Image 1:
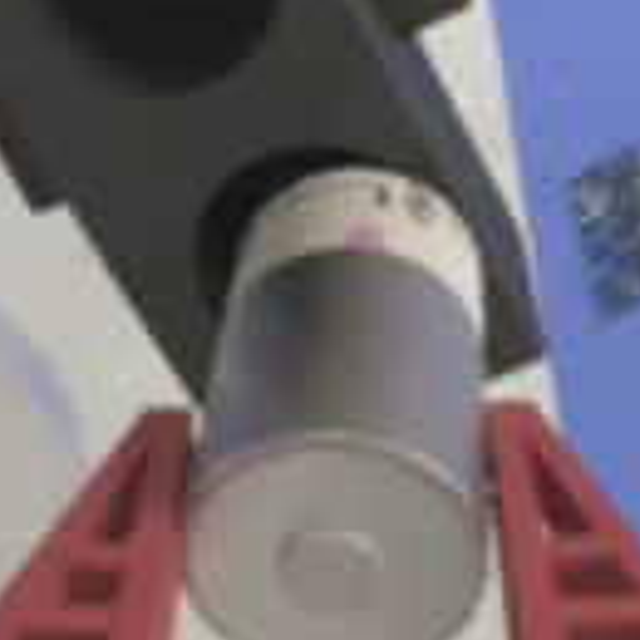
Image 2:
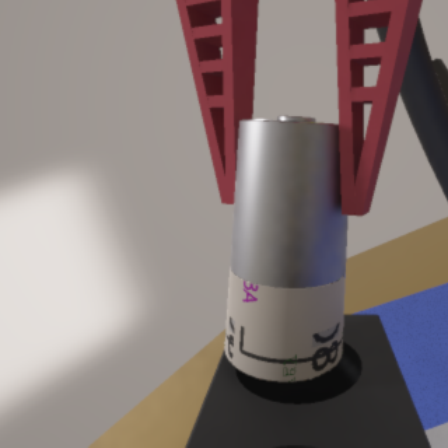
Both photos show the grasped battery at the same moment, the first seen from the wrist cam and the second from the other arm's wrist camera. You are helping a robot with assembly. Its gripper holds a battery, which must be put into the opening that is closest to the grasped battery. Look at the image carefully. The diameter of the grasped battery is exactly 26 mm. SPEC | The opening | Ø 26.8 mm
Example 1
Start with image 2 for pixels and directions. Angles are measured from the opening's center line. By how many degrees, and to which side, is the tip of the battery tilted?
3° to the left
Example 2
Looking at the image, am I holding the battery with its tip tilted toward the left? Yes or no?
Yes
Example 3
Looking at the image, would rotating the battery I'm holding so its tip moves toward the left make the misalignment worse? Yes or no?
Yes
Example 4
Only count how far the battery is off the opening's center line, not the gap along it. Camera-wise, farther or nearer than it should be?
Farther
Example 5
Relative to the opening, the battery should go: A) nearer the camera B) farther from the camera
A
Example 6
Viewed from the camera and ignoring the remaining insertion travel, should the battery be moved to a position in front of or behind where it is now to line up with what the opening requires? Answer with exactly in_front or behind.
in_front
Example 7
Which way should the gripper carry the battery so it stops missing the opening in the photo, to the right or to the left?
It should carry it to the right.
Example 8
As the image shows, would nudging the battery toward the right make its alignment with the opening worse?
No
